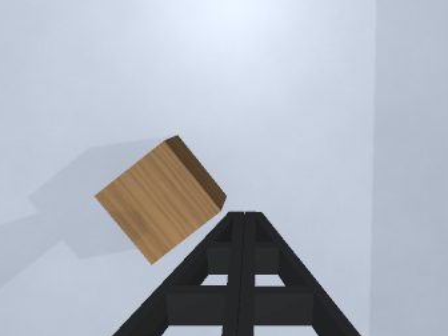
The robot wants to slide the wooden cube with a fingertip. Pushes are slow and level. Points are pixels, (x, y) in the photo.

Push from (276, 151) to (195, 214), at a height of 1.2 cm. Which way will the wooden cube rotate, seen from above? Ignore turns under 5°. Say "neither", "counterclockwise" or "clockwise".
clockwise
